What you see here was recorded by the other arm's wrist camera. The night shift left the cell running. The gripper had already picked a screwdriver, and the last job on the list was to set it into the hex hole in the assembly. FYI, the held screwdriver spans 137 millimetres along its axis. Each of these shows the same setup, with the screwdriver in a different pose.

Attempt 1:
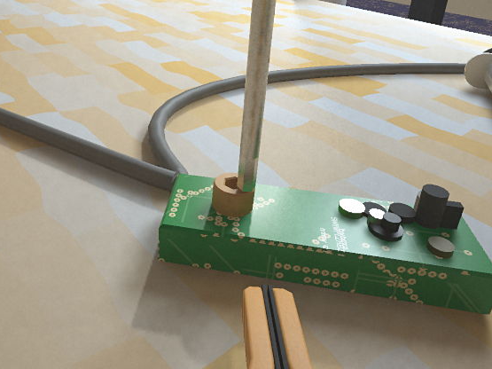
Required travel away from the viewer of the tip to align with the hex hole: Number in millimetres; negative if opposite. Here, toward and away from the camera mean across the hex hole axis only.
1.7
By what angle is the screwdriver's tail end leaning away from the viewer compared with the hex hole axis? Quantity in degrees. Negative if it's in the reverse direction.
-9
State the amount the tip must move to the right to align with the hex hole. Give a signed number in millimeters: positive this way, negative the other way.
-2.9
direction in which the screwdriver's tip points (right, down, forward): [0.00, 0.86, 0.52]

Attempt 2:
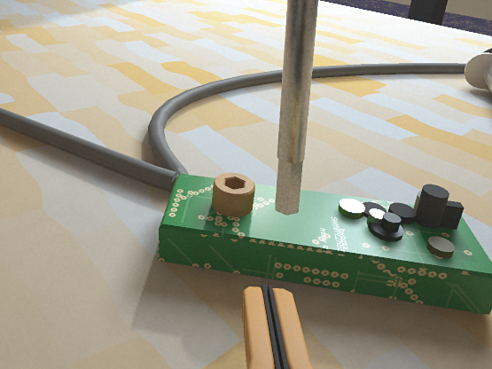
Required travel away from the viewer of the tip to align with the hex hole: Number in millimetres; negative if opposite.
27.6
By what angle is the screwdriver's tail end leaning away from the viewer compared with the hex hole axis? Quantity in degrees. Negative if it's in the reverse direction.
2
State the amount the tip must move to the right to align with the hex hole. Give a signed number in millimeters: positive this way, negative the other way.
-10.9
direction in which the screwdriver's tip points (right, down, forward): [0.01, 0.94, 0.34]

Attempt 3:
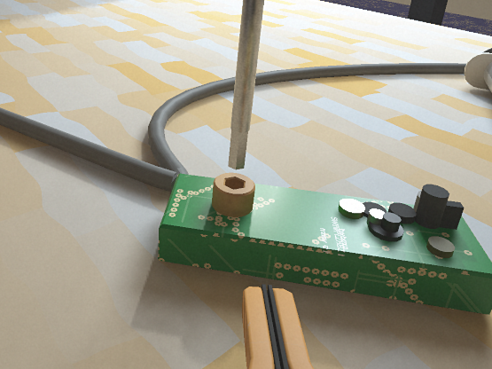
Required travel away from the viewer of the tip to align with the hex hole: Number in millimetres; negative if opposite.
0.0
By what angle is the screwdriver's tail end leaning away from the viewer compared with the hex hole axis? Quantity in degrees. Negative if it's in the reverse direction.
0
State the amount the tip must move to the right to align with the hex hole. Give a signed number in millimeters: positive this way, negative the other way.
0.0
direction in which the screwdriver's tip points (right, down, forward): [-0.04, 0.92, 0.38]

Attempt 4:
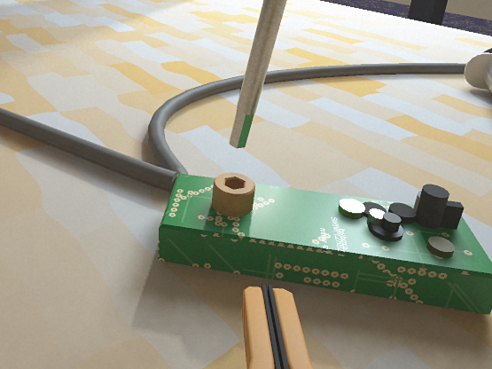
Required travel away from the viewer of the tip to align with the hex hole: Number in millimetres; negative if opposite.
-1.1
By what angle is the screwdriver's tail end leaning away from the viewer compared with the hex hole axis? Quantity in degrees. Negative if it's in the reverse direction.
-10
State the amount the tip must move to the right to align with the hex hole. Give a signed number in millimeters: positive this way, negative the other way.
0.4
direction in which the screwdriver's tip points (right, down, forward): [-0.14, 0.83, 0.54]

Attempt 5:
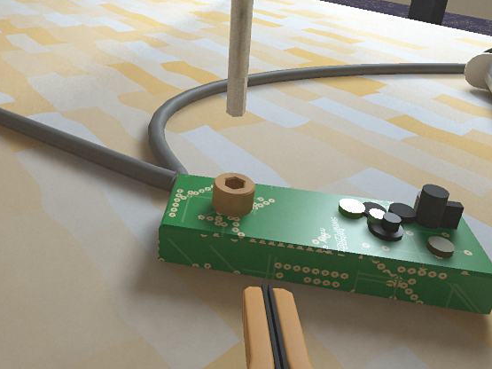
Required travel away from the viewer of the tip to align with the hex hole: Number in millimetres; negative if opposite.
0.3
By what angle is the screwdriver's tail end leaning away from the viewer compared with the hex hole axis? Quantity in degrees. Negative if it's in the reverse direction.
-8
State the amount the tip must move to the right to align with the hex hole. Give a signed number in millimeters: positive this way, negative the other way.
1.4
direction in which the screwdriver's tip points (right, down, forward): [0.01, 0.86, 0.51]

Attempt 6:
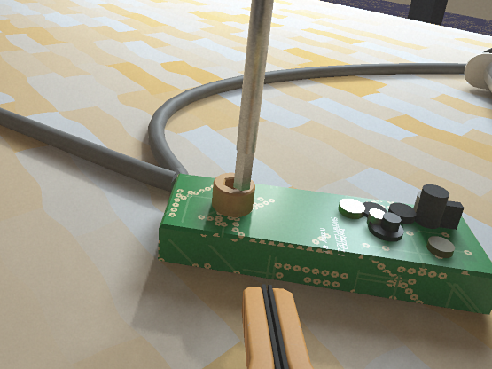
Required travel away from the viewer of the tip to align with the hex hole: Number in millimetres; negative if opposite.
3.0
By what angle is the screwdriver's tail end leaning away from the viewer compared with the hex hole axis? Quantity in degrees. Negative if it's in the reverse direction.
0
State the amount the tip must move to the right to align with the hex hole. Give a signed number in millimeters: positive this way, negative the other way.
-1.8
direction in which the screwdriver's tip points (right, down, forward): [-0.04, 0.92, 0.38]

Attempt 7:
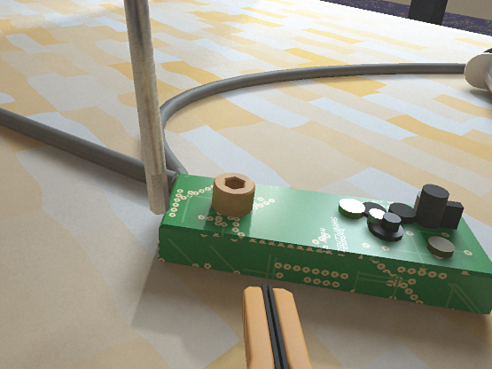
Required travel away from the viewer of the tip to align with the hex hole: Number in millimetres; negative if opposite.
13.8
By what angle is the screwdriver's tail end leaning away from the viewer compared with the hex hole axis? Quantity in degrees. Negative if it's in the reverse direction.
0
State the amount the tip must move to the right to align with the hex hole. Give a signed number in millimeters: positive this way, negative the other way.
16.6
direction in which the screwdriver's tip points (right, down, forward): [0.08, 0.93, 0.37]

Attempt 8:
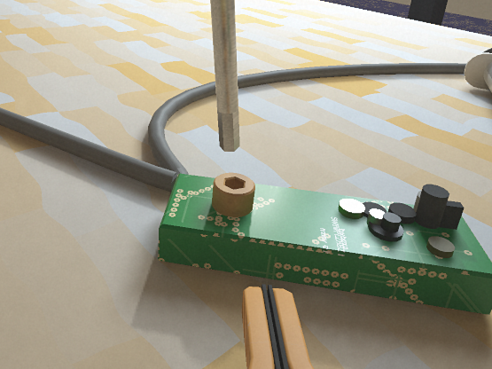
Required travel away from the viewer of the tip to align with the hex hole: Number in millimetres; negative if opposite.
7.6
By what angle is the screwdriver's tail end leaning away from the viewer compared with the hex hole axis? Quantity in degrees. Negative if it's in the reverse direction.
-9
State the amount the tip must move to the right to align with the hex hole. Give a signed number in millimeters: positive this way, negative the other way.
1.9
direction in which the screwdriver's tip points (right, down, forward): [0.10, 0.86, 0.51]
